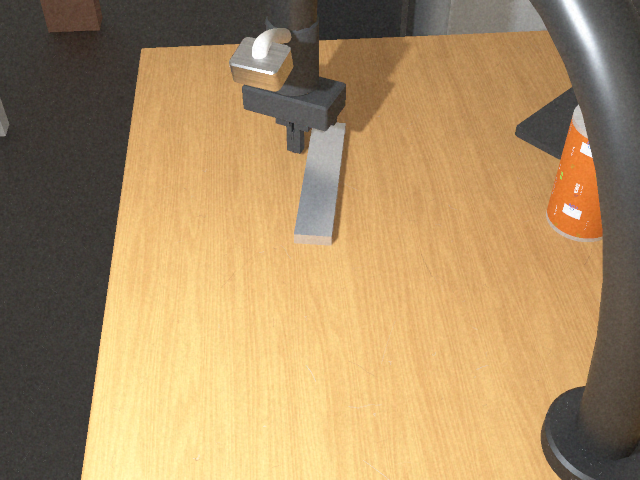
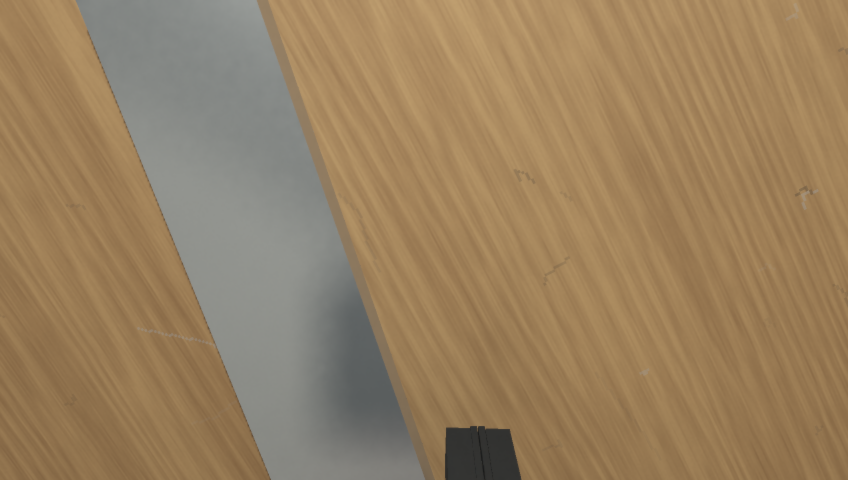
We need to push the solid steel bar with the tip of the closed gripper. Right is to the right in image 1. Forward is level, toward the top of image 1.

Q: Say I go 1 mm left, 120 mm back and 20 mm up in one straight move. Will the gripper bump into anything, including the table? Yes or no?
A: No
